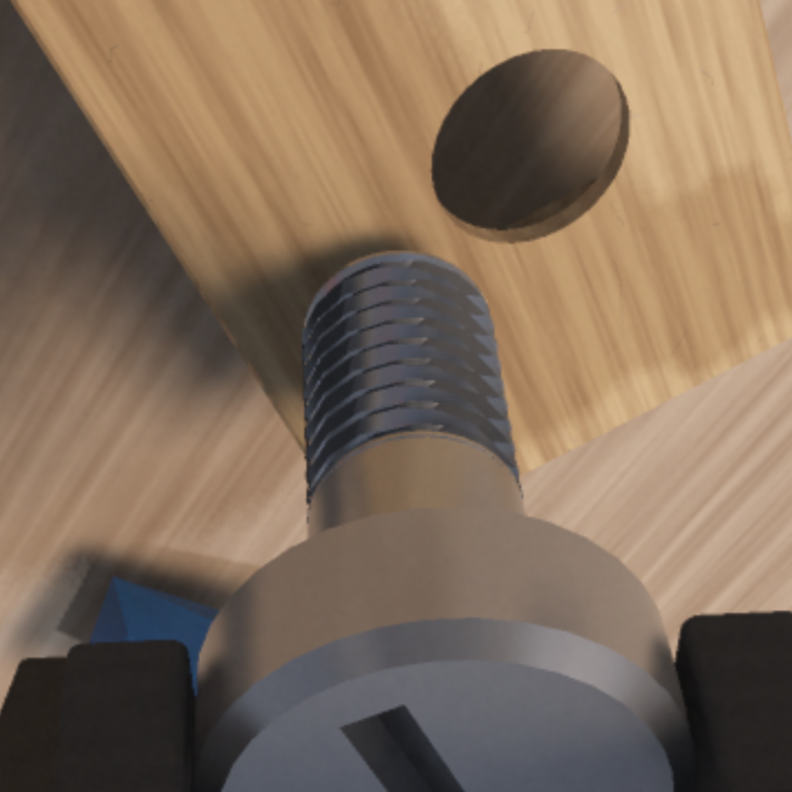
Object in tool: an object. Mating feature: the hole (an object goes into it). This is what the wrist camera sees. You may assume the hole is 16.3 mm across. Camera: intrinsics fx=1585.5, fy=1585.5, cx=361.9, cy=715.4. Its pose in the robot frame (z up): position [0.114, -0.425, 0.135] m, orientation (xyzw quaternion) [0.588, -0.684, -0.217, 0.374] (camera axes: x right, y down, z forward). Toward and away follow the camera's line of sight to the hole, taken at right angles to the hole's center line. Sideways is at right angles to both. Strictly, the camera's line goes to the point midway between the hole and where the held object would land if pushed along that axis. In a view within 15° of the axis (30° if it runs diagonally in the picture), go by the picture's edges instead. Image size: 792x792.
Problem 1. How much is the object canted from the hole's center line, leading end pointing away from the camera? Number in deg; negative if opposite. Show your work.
Leading end at (397, 331)
30 mm back along its center line: (422, 581)
If it were straight, that would be at (513, 583)
The difference has a component of 37.4 px nearer to the camera
At about 9.76 px/mm, that's 37.4 / 9.76 = 3.8 mm
Its tail end leans asin(3.8 / 30) = 7° that way, so its leading end points further from the camera
Answer: 7
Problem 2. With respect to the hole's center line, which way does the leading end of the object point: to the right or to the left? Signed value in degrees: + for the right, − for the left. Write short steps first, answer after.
Leading end at (397, 331)
30 mm back along its center line: (422, 581)
If it were straight, that would be at (513, 583)
The difference has a component of 76.2 px to the left
At about 14.46 px/mm, that's 76.2 / 14.46 = 5.3 mm
Its tail end leans asin(5.3 / 30) = 10° that way, so its leading end points to the right
Answer: 10
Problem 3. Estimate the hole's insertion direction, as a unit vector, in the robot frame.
[0.00, 0.00, -1.00]
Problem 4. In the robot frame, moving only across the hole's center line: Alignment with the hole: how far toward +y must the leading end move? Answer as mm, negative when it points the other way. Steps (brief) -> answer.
Move to the right ≈ 16.0 mm, along [0.42, -0.91, 0.00]
Move further from the camera ≈ -5.9 mm, along [-0.91, -0.42, 0.00]
y: 16.0 × -0.91 + -5.9 × -0.42 = -12.1 mm
Answer: -12.1
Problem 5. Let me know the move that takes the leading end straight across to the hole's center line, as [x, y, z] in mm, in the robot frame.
[12.1, -12.0, 0.0]
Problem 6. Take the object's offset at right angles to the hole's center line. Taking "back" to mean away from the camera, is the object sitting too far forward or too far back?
too far back
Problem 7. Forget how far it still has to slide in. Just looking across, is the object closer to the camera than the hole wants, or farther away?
farther away
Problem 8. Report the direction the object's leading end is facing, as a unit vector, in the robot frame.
[-0.04, -0.21, -0.98]
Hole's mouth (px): (531, 150)
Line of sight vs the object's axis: 34 deg
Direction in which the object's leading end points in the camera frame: [-0.04, -0.74, 0.67]
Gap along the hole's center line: 3.3 mm
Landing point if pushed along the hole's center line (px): (386, 308)
